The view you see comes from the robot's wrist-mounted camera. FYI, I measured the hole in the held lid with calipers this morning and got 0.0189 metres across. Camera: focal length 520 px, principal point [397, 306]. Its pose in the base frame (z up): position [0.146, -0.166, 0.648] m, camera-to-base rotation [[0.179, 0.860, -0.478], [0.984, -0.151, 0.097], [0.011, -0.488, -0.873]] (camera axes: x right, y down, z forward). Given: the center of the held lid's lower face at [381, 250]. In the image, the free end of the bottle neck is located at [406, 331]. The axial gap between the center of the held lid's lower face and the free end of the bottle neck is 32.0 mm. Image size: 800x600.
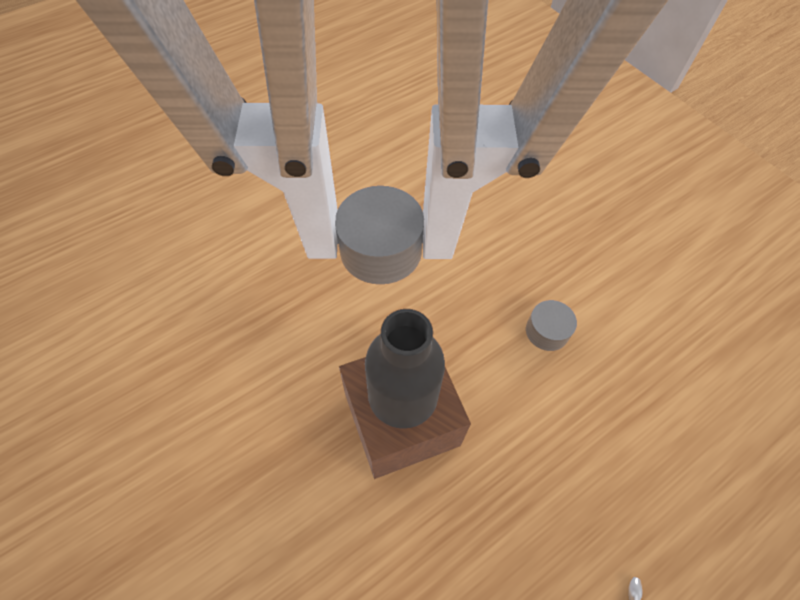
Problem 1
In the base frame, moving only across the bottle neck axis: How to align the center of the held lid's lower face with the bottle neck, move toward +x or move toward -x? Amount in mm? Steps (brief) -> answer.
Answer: Move to the right ≈ 8.3 mm, along [0.19, 0.98, 0.00]
Move further from the camera ≈ -10.2 mm, along [-0.98, 0.19, 0.00]
x: 8.3 × 0.19 + -10.2 × -0.98 = 11.6 mm
Final answer: 11.6 mm +x
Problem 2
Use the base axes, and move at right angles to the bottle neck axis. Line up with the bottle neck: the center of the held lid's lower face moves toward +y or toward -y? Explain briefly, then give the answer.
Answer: Move to the right ≈ 8.3 mm, along [0.19, 0.98, 0.00]
Move further from the camera ≈ -10.2 mm, along [-0.98, 0.19, 0.00]
y: 8.3 × 0.98 + -10.2 × 0.19 = 6.2 mm
Final answer: +y
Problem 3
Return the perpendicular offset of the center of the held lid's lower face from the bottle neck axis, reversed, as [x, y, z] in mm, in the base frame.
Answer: [11.5, 6.3, 0.0]
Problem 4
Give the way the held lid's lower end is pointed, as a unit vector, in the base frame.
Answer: [0.00, 0.01, -1.00]
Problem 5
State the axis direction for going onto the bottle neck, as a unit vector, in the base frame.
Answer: [0.00, 0.00, -1.00]
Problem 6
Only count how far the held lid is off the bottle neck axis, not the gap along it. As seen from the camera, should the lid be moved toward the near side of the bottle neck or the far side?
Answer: near
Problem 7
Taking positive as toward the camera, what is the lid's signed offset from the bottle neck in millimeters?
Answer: -10.2 mm
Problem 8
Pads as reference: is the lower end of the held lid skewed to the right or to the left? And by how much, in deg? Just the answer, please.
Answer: 1 deg right
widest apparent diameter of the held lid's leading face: 82 px
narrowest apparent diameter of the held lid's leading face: 67 px
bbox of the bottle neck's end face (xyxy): [380, 308, 433, 355]
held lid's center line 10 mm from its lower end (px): [380, 228]
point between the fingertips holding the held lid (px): [380, 239]
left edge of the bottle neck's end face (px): [380, 330]
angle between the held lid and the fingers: 1 deg
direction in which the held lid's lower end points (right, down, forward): [0.00, 0.49, 0.87]
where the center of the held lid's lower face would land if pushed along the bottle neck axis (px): [382, 304]
